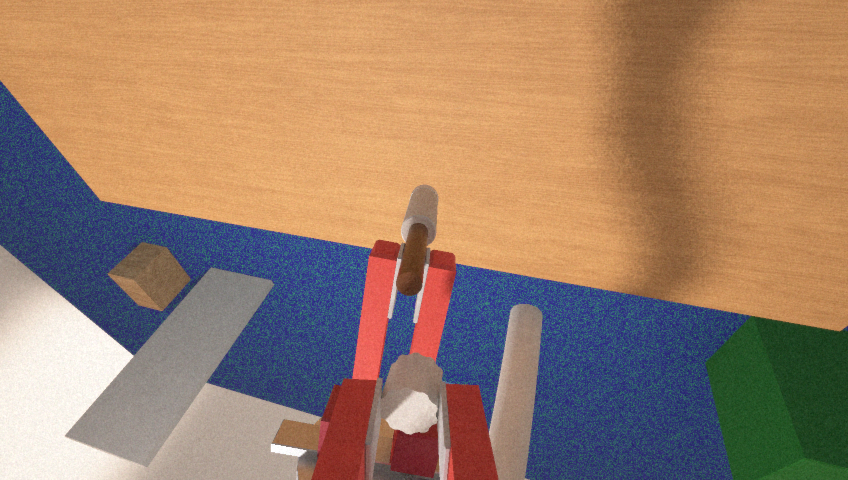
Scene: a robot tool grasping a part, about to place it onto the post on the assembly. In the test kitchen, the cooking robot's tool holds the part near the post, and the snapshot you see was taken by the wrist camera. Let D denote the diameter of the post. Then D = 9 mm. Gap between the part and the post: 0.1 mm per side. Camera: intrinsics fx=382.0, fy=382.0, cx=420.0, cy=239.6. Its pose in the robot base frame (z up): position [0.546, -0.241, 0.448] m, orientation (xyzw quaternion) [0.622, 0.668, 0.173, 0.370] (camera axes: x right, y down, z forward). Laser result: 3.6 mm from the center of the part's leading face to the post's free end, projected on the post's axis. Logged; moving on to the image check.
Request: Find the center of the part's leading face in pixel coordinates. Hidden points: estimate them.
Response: (416, 374)
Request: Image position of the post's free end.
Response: (409, 284)
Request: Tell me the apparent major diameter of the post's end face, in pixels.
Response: 27
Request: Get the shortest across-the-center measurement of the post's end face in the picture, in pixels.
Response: 24
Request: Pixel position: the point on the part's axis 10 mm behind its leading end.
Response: (411, 395)
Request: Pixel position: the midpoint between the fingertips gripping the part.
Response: (410, 399)
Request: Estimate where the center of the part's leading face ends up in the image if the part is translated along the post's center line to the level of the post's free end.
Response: (417, 367)
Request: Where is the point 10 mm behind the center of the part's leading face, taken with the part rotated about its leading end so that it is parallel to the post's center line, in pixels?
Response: (414, 395)
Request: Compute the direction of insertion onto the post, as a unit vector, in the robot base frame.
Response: [0.41, -0.22, -0.89]
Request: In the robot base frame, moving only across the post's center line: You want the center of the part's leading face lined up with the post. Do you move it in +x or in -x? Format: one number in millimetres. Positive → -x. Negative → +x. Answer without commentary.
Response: 31
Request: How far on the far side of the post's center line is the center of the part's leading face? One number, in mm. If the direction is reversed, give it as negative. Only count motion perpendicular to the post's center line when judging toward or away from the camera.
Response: 34
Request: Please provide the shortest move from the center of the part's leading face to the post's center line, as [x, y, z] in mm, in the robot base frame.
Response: [-31.5, -5.0, -13.3]
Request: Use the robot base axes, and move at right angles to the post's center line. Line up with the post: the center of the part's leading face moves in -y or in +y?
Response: -y
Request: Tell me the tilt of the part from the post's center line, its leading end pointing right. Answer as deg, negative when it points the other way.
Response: 5.3
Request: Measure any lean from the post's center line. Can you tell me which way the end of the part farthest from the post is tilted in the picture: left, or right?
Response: Left
